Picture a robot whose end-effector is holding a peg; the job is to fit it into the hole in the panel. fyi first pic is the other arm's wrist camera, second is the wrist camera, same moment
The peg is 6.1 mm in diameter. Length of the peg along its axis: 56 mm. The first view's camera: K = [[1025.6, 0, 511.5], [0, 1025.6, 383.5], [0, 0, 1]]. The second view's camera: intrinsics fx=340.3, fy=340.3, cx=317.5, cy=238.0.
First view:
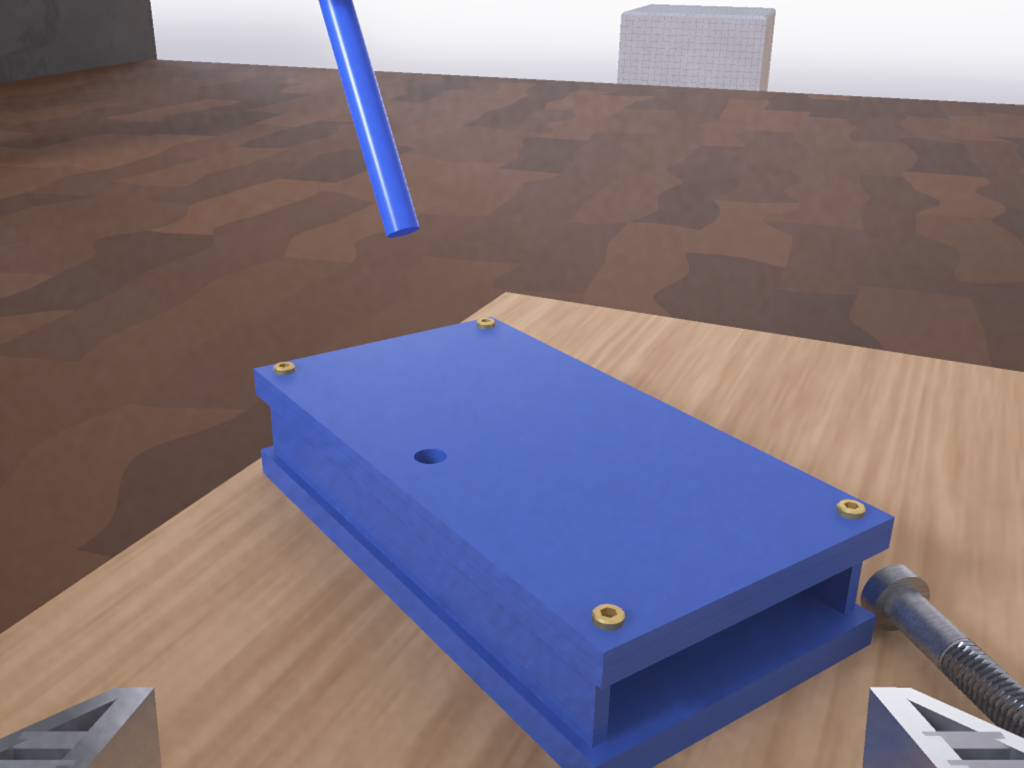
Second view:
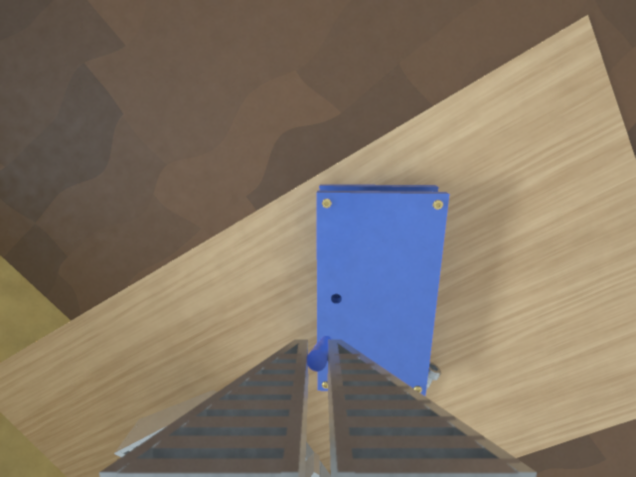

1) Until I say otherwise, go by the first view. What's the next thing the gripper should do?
Tilt the peg's rear end 15 degrees right and 26 degrees towards the camera, pivoting on its tip. Move the peg 4 mm right. Then slide it straight in.
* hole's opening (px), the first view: [430, 456]
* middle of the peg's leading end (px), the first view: [403, 232]
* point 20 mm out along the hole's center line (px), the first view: [428, 363]
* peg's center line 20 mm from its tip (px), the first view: [372, 127]
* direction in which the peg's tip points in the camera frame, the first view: [0.28, 0.96, -0.03]
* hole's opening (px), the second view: [336, 298]
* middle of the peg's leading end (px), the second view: [326, 342]
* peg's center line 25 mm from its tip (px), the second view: [322, 348]
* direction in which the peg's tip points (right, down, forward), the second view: [0.07, 0.20, 0.98]
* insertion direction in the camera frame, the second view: [0.07, -0.31, 0.95]
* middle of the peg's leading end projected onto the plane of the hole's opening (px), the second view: [330, 295]
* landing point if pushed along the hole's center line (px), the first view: [409, 456]
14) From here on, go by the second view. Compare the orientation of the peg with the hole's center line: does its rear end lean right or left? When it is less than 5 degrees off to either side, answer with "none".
none
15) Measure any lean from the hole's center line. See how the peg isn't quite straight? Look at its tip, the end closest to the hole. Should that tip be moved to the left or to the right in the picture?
Left
